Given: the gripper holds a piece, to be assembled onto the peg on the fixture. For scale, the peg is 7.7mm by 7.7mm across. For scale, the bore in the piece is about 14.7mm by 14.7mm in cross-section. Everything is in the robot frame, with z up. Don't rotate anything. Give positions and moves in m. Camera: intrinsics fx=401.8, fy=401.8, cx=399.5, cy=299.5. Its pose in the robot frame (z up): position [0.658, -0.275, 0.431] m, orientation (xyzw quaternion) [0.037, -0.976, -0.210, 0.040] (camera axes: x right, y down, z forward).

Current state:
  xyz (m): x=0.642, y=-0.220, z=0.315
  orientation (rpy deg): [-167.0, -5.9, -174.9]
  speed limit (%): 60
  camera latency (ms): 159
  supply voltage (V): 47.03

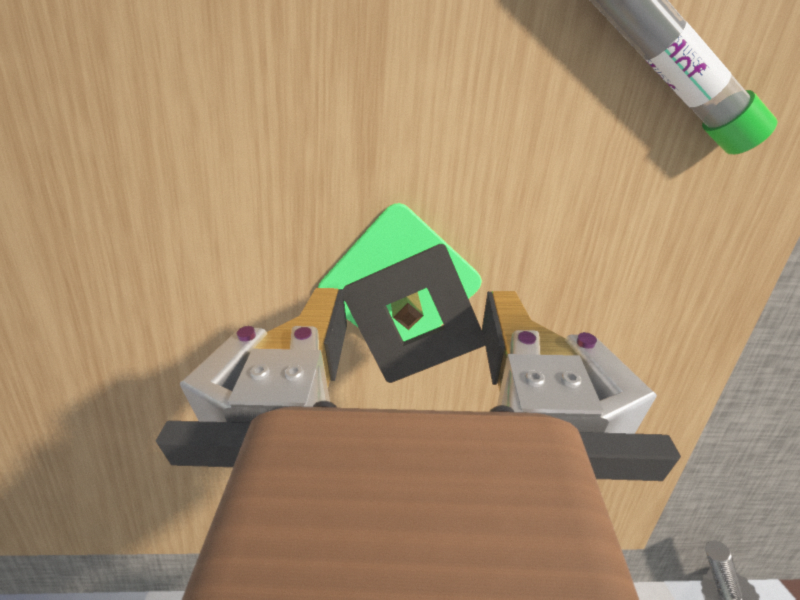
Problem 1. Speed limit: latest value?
60%
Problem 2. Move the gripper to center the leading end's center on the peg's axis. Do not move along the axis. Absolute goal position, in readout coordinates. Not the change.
x=0.643, y=-0.215, z=0.315
